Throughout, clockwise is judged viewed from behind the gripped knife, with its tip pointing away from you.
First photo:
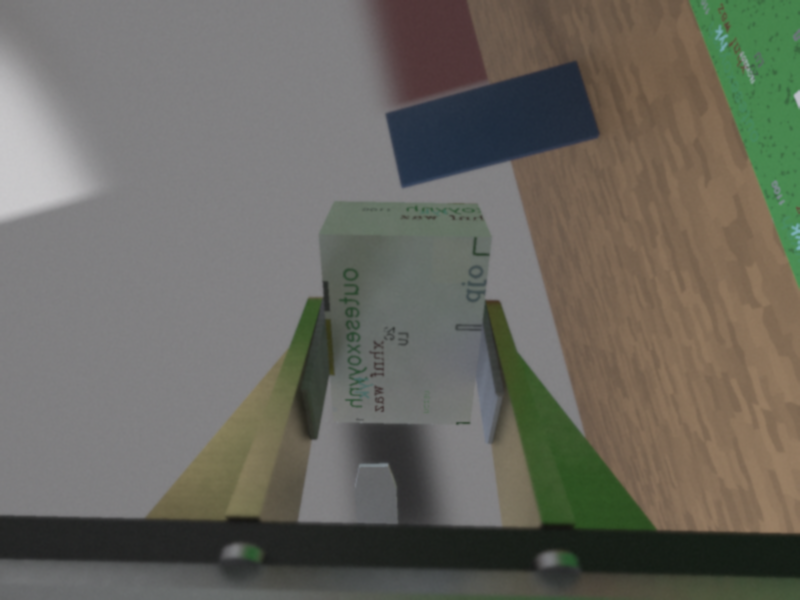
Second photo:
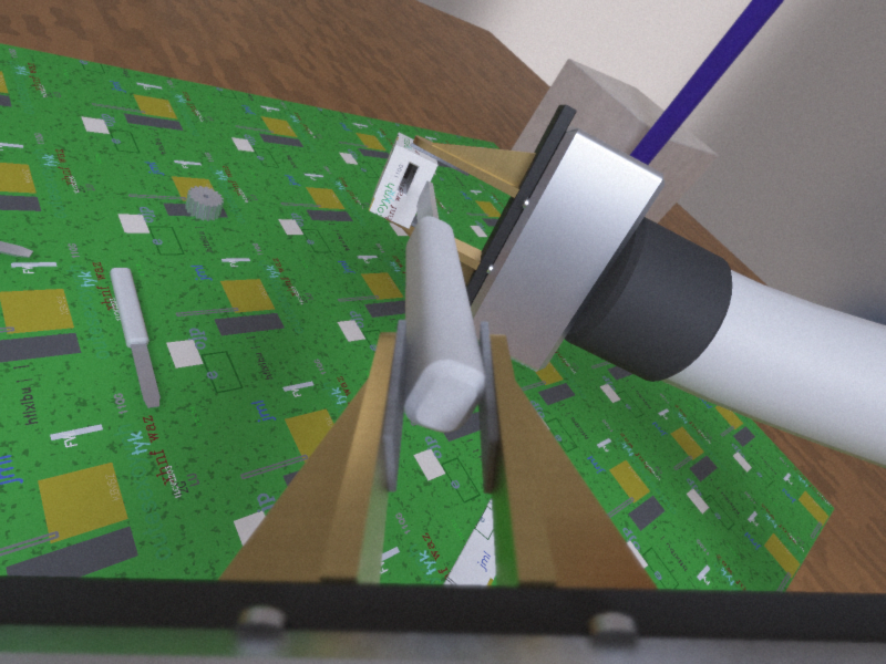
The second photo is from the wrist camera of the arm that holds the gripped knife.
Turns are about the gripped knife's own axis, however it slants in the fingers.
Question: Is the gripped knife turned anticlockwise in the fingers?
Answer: no

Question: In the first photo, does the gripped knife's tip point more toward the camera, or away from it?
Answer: toward
